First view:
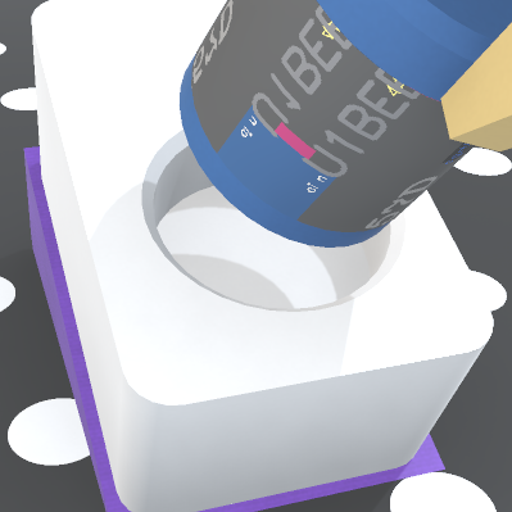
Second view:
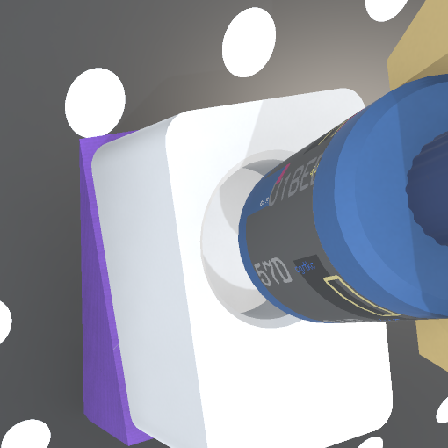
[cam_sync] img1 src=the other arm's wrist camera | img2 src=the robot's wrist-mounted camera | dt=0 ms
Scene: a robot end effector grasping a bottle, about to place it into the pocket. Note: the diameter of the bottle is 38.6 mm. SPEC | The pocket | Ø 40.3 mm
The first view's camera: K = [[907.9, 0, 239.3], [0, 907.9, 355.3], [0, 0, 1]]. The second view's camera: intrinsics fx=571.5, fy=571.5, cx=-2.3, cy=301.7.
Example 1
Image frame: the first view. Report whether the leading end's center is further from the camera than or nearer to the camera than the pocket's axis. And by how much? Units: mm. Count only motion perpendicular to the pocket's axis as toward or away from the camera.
0.0 mm
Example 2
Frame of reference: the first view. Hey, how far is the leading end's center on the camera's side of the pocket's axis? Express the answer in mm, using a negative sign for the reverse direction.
0.0
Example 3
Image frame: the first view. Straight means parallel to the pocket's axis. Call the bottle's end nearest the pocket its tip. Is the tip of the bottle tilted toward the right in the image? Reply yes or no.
no
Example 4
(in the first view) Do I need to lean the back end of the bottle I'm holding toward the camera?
No.
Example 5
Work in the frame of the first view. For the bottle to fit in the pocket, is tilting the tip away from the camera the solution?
No
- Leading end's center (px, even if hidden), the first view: [290, 144]
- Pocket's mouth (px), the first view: [275, 203]
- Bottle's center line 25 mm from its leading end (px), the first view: [381, 33]
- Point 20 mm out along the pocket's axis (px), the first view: [298, 110]
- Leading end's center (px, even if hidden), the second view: [320, 238]
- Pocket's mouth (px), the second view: [276, 240]
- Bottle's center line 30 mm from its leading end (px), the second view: [411, 209]
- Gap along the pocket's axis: 13.4 mm
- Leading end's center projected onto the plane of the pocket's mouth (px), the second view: [276, 240]
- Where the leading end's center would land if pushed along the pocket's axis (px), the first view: [275, 203]
